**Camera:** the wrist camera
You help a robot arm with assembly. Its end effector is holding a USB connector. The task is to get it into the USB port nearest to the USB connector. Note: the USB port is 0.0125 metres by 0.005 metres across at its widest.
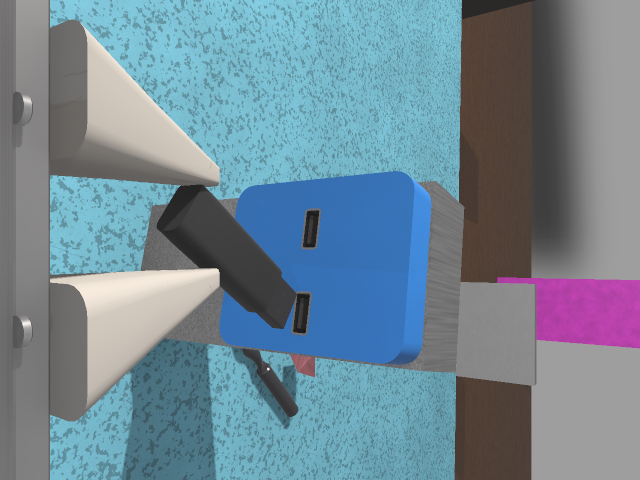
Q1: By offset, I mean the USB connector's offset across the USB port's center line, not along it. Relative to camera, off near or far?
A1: Near
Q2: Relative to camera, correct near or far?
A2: Far
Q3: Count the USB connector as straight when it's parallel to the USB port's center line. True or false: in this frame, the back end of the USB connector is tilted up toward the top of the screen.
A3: True
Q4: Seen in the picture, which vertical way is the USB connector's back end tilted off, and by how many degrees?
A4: Up, 22°
